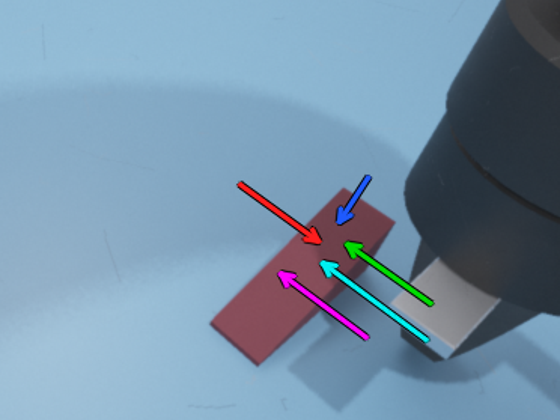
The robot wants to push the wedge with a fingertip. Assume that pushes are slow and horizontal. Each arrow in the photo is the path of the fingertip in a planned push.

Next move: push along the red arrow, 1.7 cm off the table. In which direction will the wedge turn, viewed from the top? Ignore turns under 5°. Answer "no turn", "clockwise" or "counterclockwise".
clockwise
